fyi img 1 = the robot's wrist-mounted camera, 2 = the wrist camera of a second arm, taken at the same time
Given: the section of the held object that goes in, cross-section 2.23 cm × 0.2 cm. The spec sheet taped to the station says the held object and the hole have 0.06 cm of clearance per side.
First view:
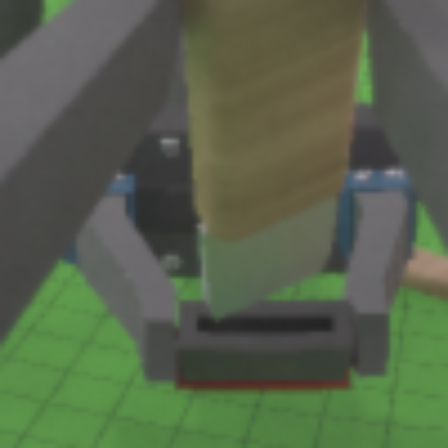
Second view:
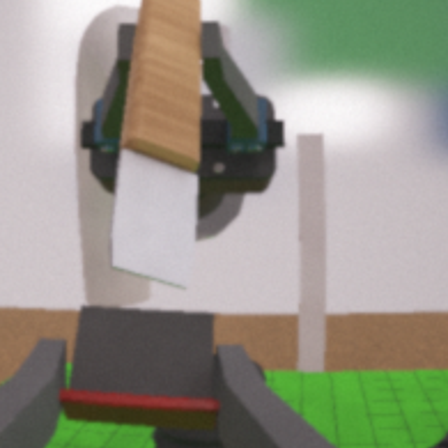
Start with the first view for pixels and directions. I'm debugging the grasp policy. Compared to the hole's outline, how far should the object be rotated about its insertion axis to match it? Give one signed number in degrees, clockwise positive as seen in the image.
28°
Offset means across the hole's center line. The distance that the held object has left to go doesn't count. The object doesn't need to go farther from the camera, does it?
No, it doesn't.
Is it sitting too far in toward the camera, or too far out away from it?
Too far out away from it
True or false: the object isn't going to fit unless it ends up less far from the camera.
True
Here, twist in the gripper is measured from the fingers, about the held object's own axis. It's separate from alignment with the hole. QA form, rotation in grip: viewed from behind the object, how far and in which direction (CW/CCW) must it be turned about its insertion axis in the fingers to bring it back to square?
31° CW
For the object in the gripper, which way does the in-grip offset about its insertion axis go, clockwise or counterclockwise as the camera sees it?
counterclockwise
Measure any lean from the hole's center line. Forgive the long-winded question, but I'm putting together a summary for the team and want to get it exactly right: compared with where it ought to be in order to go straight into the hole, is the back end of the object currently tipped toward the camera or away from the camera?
Away
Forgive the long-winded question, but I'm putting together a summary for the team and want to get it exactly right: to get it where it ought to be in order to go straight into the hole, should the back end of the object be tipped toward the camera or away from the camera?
Toward
